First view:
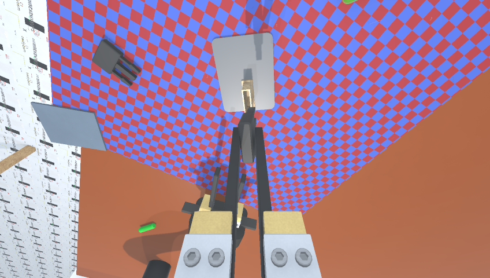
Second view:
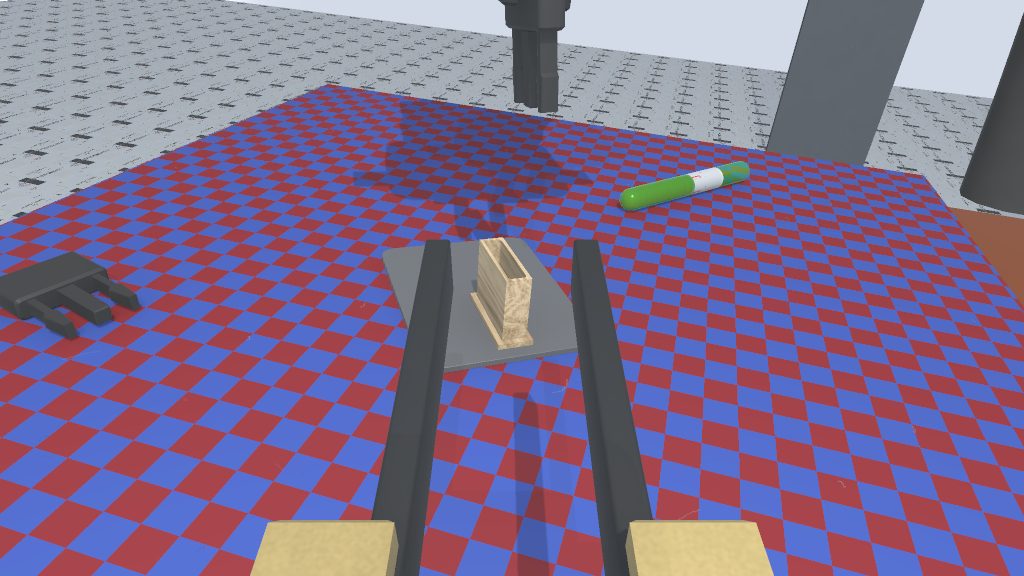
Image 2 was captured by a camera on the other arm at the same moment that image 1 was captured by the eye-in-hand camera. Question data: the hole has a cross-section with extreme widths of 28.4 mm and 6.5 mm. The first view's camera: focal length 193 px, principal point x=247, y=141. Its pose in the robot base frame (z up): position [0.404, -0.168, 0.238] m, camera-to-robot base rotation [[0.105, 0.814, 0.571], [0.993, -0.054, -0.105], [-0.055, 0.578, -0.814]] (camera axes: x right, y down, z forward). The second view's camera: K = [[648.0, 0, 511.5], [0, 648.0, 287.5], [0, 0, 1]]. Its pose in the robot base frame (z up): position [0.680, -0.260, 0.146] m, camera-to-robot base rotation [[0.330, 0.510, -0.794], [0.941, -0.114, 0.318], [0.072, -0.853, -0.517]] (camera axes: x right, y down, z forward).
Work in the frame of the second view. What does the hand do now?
Swing the grasped object's tail end 6° to the right and 6° nearer to the camera, pivoting on its tip. Shift the grasped object 6.0 mm to the left and 8.5 mm nearer to the camera. Then slide it straight in.

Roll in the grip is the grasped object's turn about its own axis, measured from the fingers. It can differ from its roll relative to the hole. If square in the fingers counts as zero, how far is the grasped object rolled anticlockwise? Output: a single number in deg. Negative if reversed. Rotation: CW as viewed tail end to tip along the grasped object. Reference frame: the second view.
5
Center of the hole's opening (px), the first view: x=247, y=103
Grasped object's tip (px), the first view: x=253, y=120
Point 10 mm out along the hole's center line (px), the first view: x=246, y=106
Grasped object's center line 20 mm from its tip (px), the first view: x=250, y=129
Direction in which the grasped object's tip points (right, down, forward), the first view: [0.13, -0.46, 0.88]
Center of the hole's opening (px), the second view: x=504, y=258
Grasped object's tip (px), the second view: x=535, y=106
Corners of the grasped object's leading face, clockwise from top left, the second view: x=513, y=102, x=529, y=100, x=558, y=111, x=540, y=113
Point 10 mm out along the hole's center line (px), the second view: x=506, y=232
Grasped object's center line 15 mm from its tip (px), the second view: x=534, y=57
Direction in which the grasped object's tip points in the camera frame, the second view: [0.03, 0.91, 0.42]
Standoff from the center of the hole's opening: 51.7 mm
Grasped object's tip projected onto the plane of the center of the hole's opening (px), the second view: x=522, y=248
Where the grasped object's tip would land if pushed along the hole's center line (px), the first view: x=254, y=97
